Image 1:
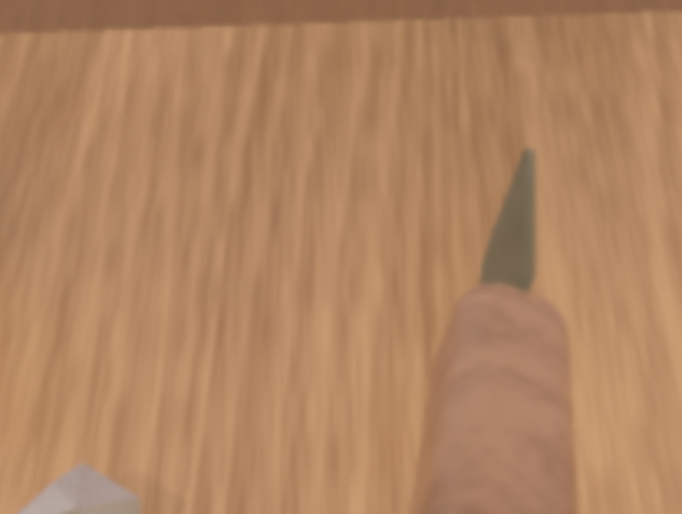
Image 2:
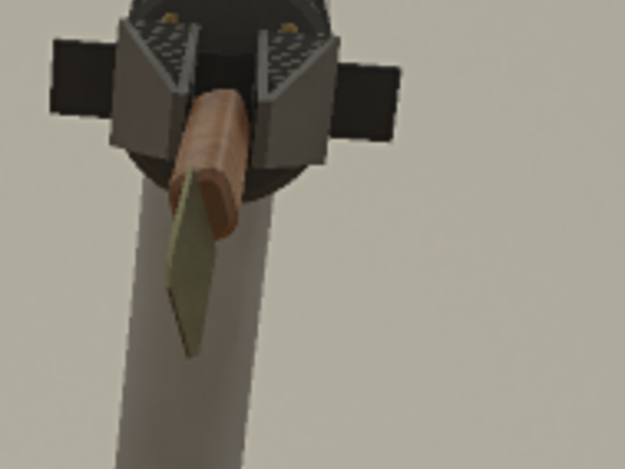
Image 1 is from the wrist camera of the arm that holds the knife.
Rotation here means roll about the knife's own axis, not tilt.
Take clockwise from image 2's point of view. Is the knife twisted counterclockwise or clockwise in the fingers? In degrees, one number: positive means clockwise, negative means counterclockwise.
-21
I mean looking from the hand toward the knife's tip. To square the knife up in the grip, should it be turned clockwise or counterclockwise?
Counterclockwise
